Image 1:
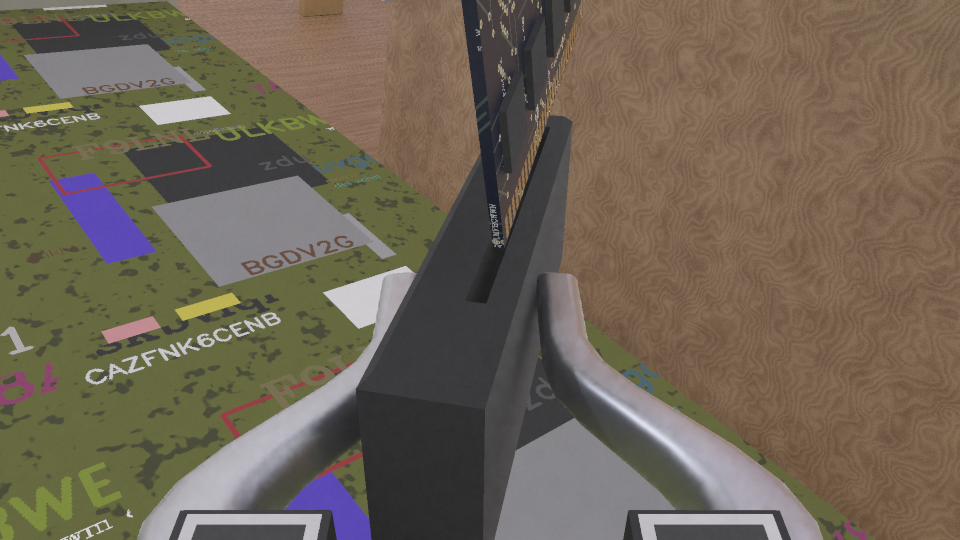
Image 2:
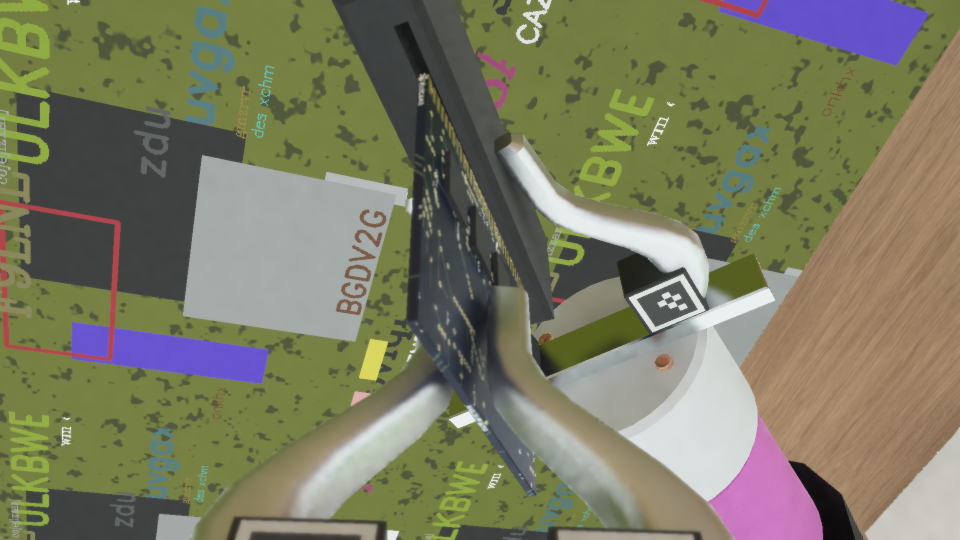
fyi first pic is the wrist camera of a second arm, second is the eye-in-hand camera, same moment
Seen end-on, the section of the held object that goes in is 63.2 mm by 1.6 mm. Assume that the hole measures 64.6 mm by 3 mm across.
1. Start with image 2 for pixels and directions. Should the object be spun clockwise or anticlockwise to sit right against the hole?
anticlockwise
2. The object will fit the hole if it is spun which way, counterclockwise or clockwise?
counterclockwise
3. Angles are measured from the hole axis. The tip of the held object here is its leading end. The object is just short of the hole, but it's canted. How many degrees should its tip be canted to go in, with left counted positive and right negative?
-1.7°
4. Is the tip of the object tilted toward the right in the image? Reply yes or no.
no
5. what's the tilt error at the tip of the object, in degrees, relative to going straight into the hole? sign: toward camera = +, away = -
+14.0°
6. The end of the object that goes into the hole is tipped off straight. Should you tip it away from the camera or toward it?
away
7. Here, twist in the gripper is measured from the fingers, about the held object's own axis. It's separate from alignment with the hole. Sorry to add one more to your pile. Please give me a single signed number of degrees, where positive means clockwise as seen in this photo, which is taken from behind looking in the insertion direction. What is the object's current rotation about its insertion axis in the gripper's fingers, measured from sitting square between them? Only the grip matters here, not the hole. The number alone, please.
-18.4
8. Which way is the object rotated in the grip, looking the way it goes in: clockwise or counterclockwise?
counterclockwise
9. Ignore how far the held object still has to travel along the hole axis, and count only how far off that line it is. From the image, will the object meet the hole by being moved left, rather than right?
Yes
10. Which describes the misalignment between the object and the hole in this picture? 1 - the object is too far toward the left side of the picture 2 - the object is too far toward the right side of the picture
2
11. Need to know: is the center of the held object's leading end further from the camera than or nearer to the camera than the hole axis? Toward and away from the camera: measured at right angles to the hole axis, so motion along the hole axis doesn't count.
nearer
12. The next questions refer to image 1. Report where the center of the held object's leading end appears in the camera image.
(545, 112)
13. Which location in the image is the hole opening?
(516, 196)
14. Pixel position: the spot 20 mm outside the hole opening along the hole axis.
(520, 83)
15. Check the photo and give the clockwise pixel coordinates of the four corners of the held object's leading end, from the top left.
(573, 19), (581, 19), (506, 243), (494, 242)
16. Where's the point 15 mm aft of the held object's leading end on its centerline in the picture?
(540, 26)
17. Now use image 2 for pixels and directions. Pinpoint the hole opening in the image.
(462, 163)
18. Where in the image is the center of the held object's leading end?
(479, 197)
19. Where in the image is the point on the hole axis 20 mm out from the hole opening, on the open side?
(459, 218)
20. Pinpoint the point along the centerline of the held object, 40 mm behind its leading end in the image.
(483, 378)
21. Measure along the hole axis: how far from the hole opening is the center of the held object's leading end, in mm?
15 mm
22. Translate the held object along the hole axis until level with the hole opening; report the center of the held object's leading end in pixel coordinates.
(480, 157)
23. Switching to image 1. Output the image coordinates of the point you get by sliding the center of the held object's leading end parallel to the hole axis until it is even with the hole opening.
(540, 198)
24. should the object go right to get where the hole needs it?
no
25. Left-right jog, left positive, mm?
4 mm
